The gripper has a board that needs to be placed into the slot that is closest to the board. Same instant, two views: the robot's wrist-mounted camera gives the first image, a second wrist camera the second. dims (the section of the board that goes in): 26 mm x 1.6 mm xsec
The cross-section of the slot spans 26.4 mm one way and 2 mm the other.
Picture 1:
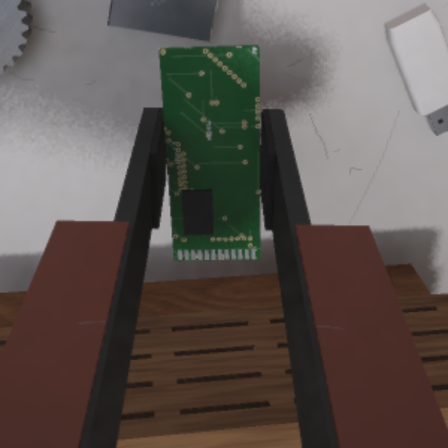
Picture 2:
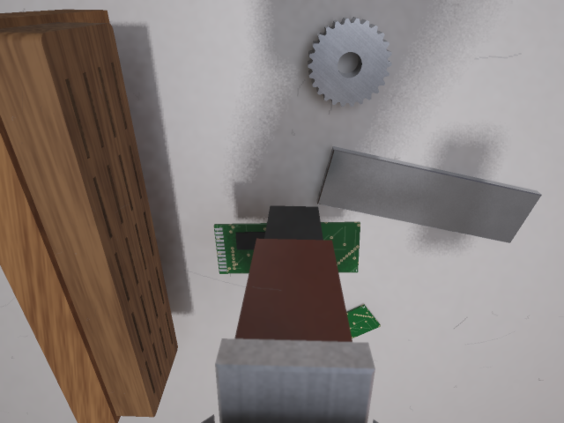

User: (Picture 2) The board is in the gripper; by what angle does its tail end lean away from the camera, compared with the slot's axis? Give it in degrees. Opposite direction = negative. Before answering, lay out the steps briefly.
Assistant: If it were straight, the board would be seen about 79° from end-on
It's seen about 77° from end-on
Its tail end leans 79 - 77 = 2° towards the camera, so its leading end points away from the camera
=> -2
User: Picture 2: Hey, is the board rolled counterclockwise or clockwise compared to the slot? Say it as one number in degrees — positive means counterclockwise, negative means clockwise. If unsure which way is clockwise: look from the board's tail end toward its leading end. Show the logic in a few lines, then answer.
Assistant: Across its leading end, its midline runs from (213,224) to (219,273)
Matched to the slot, that would run from (213,226) to (220,270)
So it's rolled about 8° clockwise
=> -8
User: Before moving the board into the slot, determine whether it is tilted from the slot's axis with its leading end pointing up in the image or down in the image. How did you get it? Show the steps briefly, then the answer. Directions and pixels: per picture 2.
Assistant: Leading end at (216,249)
50 mm back along its center line: (322,248)
If it were straight, that would be at (322,252)
The difference has a component of 4.1 px up in the image
At about 2.13 px/mm, that's 4.1 / 2.13 = 1.9 mm
Its tail end leans asin(1.9 / 50) = 2° that way, so its leading end points down in the image
=> Down
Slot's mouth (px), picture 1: (214,350)
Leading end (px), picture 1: (217,258)
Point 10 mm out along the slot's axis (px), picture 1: (215,326)
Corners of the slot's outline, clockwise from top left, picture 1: (174,351), (254,344), (255,349), (174,356)
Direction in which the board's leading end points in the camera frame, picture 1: [0.04, 0.92, 0.39]
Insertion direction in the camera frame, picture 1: [-0.01, 0.92, 0.39]
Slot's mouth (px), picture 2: (141,247)
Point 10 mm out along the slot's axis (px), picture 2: (161,248)
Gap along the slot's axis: 36.2 mm
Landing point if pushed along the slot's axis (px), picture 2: (141,247)
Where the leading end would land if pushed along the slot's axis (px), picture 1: (215,350)
